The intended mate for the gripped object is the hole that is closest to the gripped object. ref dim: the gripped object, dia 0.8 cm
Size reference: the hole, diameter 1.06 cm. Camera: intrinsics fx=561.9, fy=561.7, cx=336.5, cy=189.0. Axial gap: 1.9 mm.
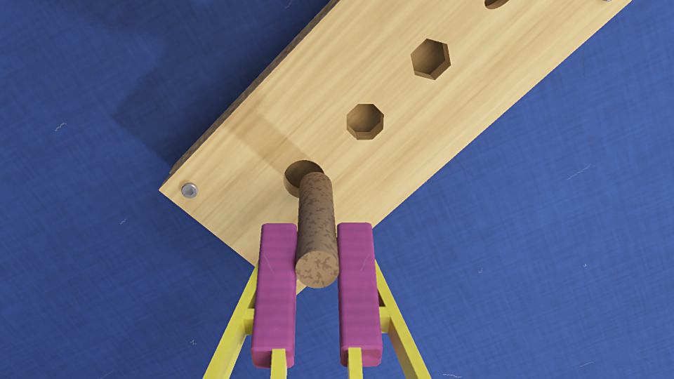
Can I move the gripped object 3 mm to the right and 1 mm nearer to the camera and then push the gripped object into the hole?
No. That move goes the wrong way. Move the gripped object 3 mm to the left and 1 mm nearer to the camera. Then slide it straight in.
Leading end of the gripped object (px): [315, 186]
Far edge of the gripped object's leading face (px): [315, 201]
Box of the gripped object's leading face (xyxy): [299, 171, 331, 201]
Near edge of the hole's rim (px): [304, 160]
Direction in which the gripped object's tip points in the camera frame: [-0.04, -0.40, 0.91]
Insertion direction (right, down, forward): [-0.04, -0.40, 0.91]
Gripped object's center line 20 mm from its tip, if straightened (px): [316, 224]
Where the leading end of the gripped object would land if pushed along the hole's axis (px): [315, 183]
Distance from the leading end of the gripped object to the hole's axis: 3 mm
